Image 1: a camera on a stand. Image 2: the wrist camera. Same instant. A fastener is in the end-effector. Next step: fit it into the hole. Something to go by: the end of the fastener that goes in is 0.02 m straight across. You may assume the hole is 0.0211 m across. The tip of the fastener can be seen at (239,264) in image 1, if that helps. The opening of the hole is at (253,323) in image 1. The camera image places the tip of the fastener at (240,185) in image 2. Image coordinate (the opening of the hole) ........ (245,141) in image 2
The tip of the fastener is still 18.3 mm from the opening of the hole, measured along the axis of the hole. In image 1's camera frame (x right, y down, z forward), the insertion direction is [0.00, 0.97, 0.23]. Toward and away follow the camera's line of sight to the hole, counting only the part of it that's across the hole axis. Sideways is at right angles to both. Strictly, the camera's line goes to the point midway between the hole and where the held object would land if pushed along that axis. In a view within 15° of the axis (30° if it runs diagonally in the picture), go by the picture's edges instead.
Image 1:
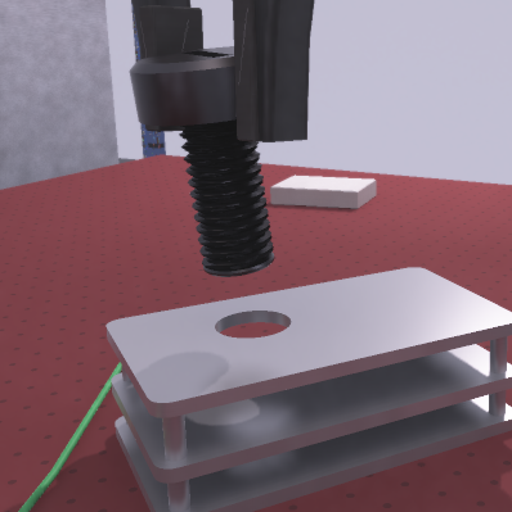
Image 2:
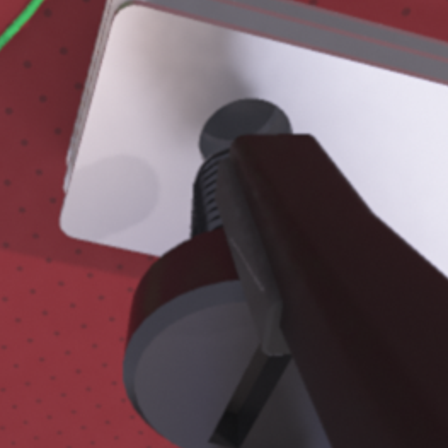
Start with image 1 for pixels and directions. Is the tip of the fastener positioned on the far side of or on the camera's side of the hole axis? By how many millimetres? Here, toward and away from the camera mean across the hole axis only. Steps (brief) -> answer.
Image 1: leading end at (239,264), hole at (253,323)
Image 2: leading end at (240,185), hole at (245,141)
Let g be the gap along the axis, d the offset away from image 1's camera, and s the offset to the right in image 1
s ≈ -2.9 mm
In image 1 it looks 16.3 mm out along the axis: 0.93 g + 0.36 d = 16.3
In image 2 it looks -3.3 mm across the axis (right is positive): 0.81 d + 0.59 s = -3.3
Solving: g = 18.3 mm, d = -2.0 mm
=> camera's side, 2.0 mm
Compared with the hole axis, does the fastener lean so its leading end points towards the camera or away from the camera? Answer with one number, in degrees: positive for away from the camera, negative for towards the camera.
2
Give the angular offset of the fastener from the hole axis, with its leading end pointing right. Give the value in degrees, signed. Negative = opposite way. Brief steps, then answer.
Leading end at (239,264)
50 mm back along its center line: (210,82)
If it were straight, that would be at (230,80)
The difference has a component of 19.5 px left
At about 3.99 px/mm, that's 19.5 / 3.99 = 4.9 mm
Its rear end leans asin(4.9 / 50) = 6° that way, so its leading end points right
=> 6
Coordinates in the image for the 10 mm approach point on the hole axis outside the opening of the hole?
(251,290)
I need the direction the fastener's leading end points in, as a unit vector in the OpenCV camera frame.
[0.09, 0.95, 0.28]
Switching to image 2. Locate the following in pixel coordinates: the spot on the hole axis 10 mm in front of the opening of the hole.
(251,164)
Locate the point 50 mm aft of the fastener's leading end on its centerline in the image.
(250,356)
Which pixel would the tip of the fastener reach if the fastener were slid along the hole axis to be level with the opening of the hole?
(229,141)
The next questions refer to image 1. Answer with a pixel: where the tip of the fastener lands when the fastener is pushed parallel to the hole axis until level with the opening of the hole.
(242,327)
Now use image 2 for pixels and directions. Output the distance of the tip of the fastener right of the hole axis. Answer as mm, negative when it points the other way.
-3.3
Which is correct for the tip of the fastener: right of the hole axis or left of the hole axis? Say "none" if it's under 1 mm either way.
left
